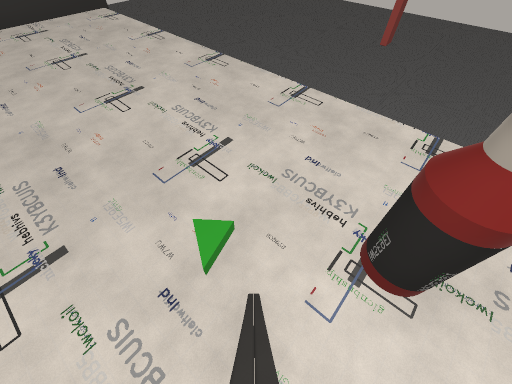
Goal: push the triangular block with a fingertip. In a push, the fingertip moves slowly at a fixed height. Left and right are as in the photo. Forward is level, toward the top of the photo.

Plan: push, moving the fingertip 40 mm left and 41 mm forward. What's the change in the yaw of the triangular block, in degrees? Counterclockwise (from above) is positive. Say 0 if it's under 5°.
-30

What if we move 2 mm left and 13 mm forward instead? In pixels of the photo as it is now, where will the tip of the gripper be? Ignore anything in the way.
(250, 278)

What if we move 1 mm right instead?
(255, 296)
